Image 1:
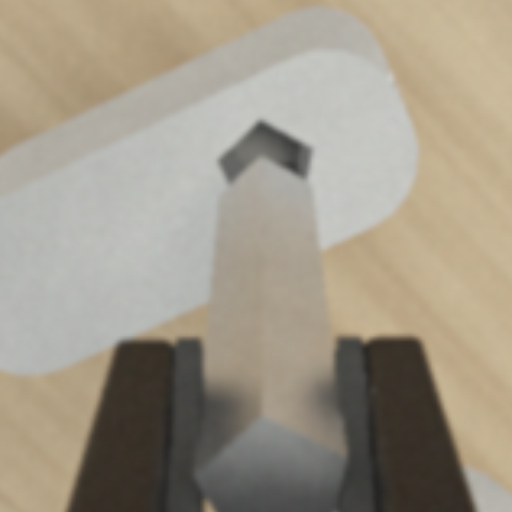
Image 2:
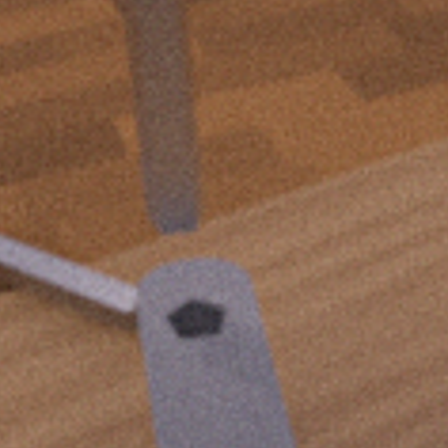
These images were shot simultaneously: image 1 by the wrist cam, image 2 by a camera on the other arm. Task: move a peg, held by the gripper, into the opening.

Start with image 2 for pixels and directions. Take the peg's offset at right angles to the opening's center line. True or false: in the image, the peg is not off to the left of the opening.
False

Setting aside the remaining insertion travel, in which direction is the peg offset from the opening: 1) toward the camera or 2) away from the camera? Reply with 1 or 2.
2
